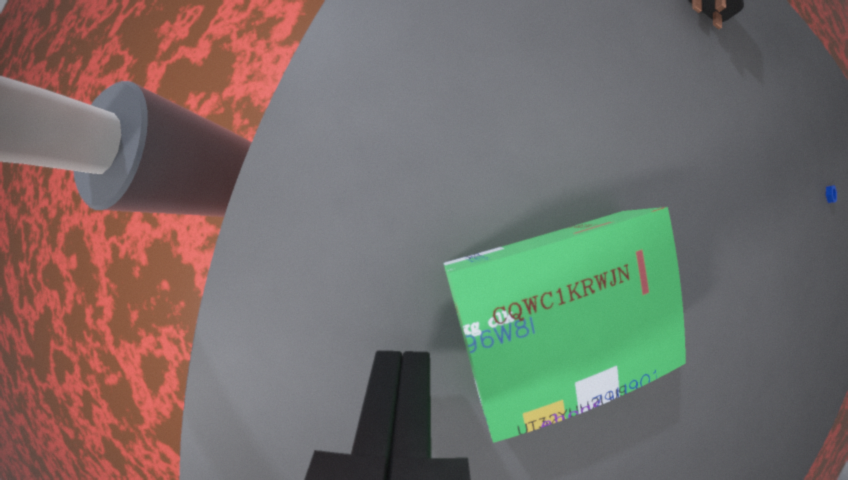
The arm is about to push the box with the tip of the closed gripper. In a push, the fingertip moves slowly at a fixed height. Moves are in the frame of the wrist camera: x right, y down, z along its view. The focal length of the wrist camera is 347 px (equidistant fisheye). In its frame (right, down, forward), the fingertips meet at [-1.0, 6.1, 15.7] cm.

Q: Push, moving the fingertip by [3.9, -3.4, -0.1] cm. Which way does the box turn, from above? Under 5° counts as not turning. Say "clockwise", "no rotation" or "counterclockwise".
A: clockwise

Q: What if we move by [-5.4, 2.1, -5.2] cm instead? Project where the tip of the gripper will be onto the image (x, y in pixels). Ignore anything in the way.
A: [257, 455]

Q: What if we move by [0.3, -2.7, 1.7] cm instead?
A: [410, 307]

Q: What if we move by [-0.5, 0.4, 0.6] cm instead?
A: [394, 371]

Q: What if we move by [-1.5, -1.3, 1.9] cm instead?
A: [375, 331]

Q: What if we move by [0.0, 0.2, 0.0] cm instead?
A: [403, 372]

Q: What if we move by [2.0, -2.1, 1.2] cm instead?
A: [444, 319]
